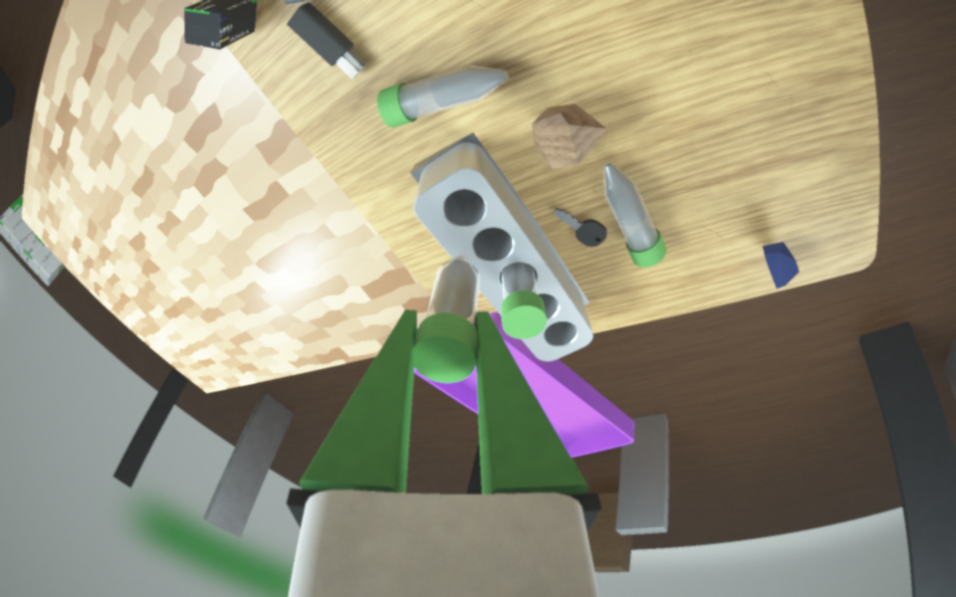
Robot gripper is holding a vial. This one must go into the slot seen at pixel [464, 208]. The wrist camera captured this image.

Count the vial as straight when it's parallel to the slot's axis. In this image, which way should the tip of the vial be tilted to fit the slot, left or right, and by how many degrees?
Left, 5 degrees
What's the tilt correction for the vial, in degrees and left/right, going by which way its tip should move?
5° left
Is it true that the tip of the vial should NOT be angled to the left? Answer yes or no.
no
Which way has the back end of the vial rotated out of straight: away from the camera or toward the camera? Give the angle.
Toward the camera, 3°
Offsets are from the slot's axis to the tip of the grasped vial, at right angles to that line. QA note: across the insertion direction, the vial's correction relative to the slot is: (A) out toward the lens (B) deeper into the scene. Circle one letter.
A
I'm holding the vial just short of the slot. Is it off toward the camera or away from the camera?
It's off away from the camera.
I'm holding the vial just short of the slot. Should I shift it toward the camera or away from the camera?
I should shift it toward the camera.
